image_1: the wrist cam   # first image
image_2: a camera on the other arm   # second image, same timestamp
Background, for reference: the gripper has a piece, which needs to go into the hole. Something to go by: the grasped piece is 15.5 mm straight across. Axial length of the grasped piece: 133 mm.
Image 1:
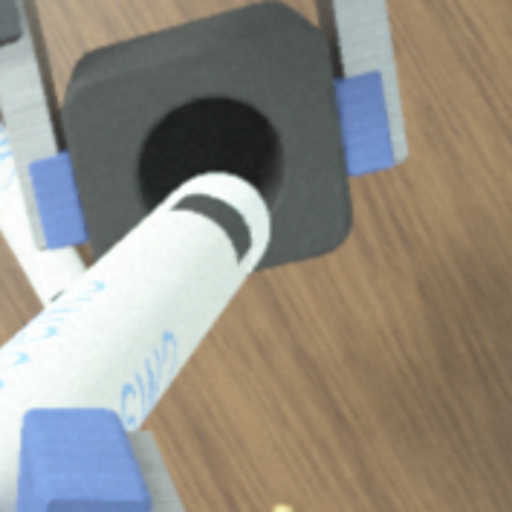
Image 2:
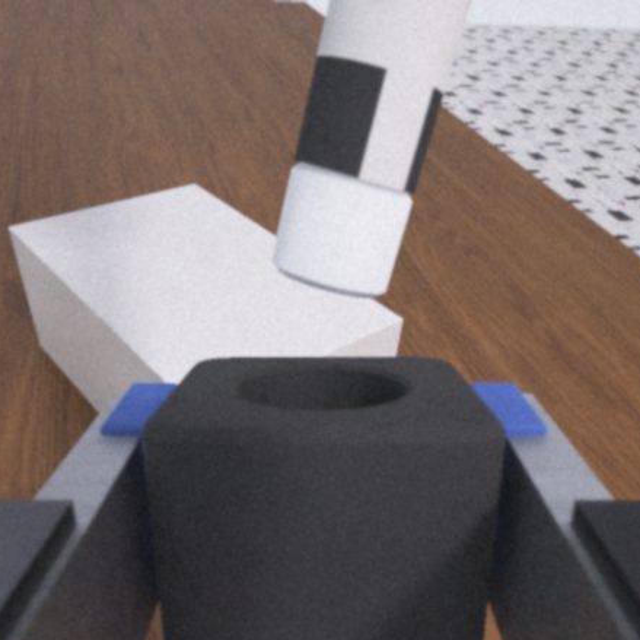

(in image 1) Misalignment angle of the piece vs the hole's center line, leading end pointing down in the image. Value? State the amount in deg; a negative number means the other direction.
-1
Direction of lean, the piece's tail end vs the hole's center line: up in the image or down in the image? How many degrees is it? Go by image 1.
down, 1°
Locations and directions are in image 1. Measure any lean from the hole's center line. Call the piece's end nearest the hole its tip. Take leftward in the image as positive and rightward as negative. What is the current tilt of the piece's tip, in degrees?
-15°
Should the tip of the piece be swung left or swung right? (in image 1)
It should be swung left.
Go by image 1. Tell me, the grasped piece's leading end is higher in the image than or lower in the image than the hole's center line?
lower
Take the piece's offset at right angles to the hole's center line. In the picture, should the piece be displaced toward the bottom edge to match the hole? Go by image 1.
No
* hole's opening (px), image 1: (210,172)
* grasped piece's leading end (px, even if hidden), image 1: (217,226)
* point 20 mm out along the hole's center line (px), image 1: (218,201)
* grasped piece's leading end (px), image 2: (327,282)
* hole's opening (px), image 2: (321,383)
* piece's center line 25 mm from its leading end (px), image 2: (381,71)
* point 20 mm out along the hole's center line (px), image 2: (320,221)
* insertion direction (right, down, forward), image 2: [0.00, 0.94, 0.34]
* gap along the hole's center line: 12.4 mm
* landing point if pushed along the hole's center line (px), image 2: (327,373)
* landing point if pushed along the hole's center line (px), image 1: (212,207)
